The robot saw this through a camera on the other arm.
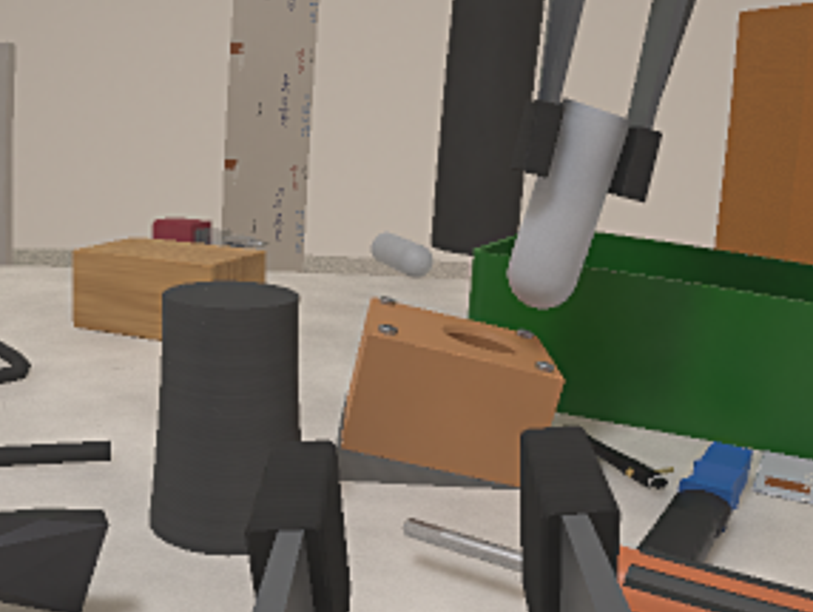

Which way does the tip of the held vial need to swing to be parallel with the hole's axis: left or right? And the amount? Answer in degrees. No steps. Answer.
right, 2.8°

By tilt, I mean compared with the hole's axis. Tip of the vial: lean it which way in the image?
Right

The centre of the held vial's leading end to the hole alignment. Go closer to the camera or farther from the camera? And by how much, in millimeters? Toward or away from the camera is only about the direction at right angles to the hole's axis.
Unclear from this view: somewhere between 13.0 mm closer and 5.0 mm farther. A closer look or another angle would help.

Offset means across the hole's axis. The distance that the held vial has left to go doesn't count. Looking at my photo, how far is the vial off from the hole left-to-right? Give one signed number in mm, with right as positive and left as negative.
+11.9 mm

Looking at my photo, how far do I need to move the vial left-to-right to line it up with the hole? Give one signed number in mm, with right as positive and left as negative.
-11.9 mm

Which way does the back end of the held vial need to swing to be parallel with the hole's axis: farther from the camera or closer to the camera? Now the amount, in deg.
farther, 2.5°

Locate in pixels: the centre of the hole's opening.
(482, 339)

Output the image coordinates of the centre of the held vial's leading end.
(532, 305)

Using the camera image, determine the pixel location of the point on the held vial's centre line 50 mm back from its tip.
(583, 151)

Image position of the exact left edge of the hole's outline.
(447, 329)

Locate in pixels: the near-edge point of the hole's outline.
(480, 346)

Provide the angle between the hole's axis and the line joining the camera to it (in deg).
78.0°

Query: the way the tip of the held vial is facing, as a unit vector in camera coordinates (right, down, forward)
[-0.29, 0.90, 0.33]

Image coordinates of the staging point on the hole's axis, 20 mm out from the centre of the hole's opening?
(499, 277)

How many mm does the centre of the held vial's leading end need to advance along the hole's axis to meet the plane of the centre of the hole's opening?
13.8 mm

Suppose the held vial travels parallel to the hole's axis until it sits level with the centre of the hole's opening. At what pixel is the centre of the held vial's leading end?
(520, 347)
